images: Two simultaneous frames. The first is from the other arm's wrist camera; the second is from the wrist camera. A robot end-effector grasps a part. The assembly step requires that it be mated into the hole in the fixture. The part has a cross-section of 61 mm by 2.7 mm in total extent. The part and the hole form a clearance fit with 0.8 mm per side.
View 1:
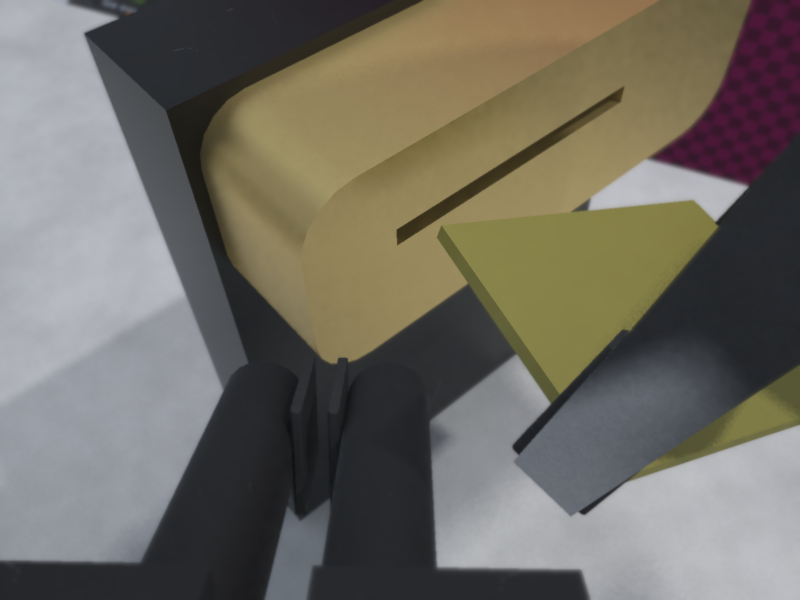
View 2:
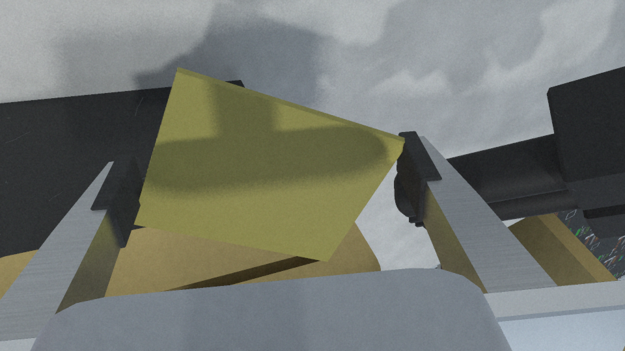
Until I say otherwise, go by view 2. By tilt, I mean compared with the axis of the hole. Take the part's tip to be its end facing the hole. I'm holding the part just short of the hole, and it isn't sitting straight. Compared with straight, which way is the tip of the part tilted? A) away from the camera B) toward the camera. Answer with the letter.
B
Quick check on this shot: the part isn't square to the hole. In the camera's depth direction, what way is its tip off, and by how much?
Toward the camera, 6°
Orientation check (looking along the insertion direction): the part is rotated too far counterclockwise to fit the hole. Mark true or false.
False
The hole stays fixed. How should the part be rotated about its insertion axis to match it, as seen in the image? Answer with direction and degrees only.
counterclockwise 18 degrees
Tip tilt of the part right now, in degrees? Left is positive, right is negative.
+14°
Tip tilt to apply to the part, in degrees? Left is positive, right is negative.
-14°
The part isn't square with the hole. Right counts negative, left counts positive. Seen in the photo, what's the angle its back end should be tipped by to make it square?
14°
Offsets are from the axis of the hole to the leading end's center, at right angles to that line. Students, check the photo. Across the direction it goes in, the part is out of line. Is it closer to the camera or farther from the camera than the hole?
Farther
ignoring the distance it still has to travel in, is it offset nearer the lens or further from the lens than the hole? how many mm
further from the lens, 3 mm
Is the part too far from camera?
Yes
